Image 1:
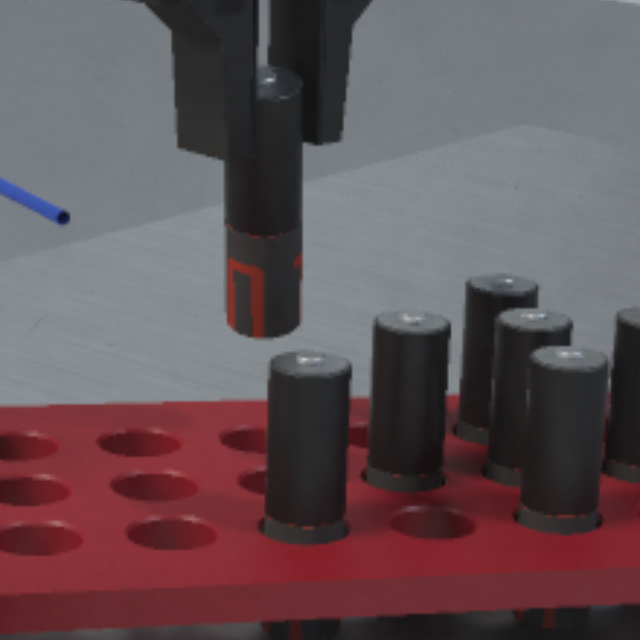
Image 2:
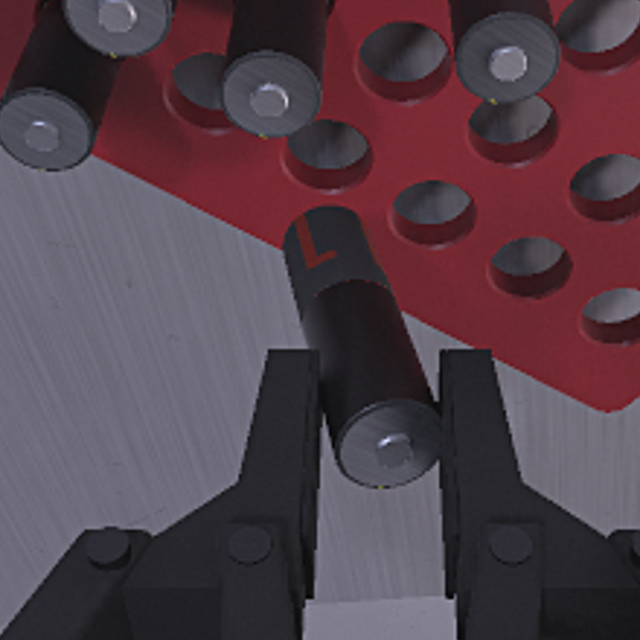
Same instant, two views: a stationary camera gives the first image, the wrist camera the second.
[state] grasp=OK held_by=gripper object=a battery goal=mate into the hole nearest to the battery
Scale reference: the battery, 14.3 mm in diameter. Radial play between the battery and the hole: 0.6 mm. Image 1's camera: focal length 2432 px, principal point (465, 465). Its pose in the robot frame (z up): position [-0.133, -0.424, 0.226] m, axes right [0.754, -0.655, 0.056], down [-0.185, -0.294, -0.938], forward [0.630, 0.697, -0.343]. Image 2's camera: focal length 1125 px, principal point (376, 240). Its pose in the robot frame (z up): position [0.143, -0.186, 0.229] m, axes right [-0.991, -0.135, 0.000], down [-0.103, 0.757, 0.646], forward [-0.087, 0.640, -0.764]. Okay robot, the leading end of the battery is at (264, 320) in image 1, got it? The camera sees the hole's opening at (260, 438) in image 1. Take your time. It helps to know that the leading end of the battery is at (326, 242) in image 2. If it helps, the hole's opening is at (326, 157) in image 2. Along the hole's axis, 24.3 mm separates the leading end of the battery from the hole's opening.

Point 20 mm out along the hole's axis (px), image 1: (263, 340)
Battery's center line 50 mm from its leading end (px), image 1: (262, 81)
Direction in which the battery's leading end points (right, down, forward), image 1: [-0.04, 0.82, 0.57]
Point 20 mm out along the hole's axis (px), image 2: (322, 229)
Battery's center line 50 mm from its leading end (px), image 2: (391, 447)
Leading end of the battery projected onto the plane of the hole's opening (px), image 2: (330, 154)
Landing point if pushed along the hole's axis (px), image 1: (260, 440)

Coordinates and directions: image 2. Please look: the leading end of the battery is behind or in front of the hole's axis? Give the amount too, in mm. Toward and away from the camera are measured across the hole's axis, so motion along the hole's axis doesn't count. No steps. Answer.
In front, 0.8 mm

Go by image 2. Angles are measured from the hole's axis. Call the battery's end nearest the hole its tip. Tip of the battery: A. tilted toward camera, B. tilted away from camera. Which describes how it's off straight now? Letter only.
B

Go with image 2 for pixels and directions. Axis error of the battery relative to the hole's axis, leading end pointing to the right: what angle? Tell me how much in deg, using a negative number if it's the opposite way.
-11

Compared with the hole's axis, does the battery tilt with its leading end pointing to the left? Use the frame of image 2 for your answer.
Yes

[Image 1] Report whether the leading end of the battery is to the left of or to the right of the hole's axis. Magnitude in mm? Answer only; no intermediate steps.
0.0 mm
